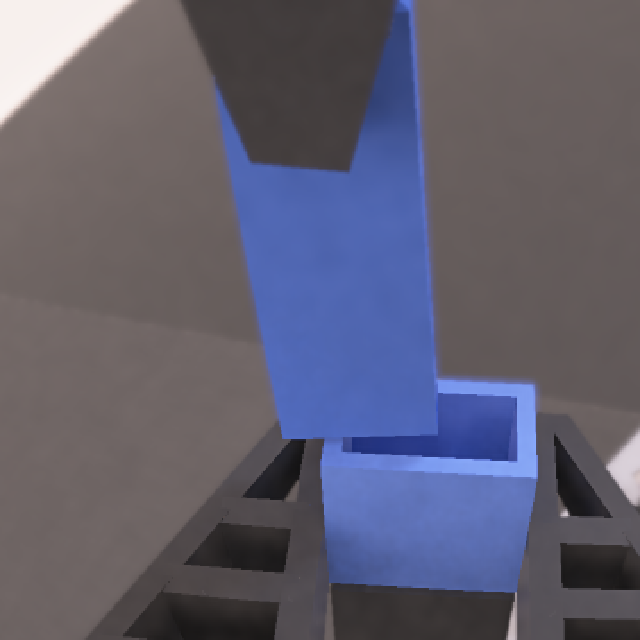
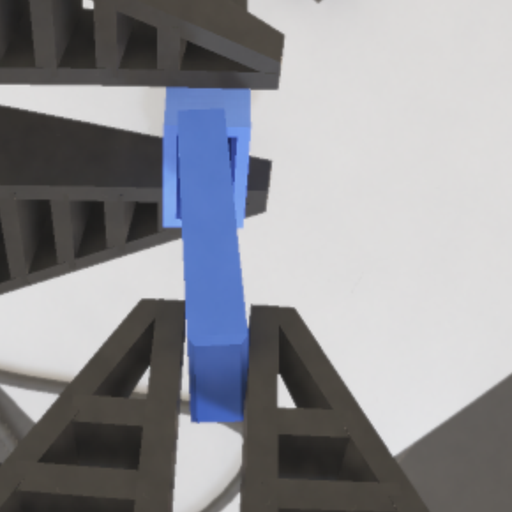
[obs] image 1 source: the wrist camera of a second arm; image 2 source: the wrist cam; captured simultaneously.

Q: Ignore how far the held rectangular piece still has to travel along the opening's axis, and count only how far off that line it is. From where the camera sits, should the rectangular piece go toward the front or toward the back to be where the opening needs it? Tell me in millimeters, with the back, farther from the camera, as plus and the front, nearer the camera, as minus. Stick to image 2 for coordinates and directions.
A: +5 mm
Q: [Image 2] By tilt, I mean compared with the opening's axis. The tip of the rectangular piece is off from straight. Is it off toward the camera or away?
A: away
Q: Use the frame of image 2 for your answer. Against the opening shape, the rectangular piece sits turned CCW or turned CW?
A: CCW
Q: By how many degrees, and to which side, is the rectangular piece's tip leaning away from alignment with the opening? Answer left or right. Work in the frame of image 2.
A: 3.4 degrees, left
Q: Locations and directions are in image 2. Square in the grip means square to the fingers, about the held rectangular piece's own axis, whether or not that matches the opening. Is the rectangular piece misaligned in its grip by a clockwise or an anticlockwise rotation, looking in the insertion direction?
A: Anticlockwise
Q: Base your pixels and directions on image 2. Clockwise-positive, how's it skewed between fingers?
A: -2.9°
